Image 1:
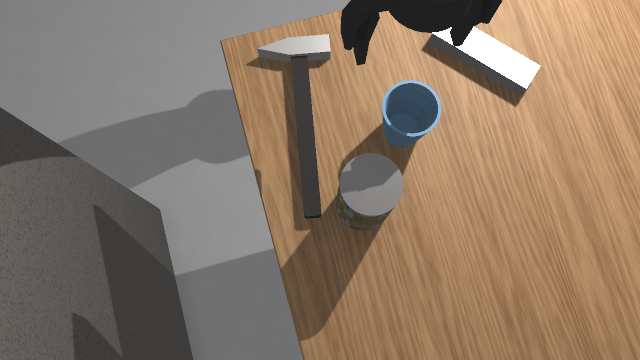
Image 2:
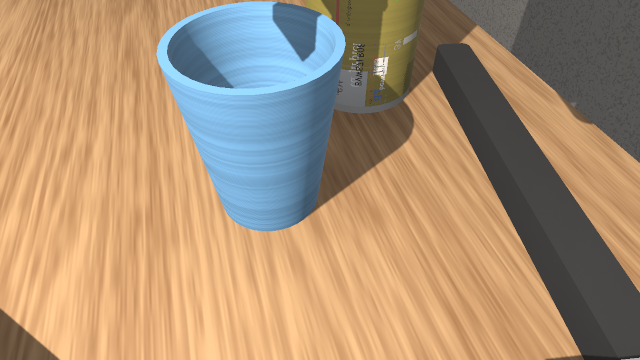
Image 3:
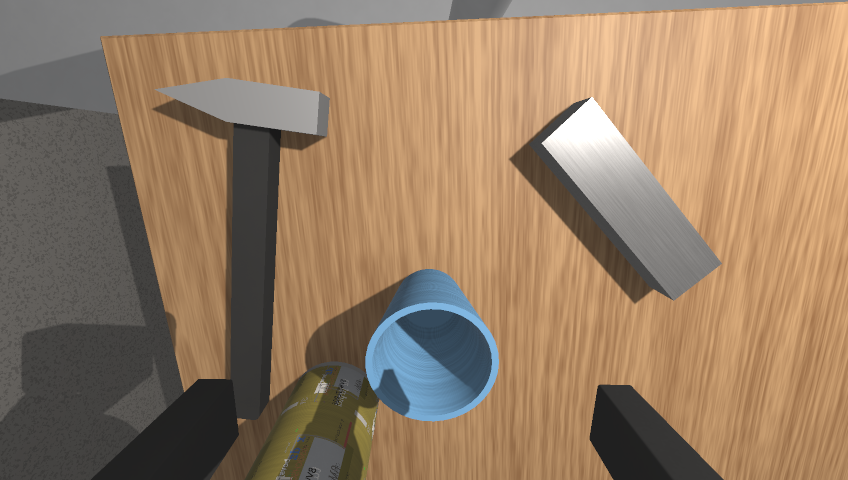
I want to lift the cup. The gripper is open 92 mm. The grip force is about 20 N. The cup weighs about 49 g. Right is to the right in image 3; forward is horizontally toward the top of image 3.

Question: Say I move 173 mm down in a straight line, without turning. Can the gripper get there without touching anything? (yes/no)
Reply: no
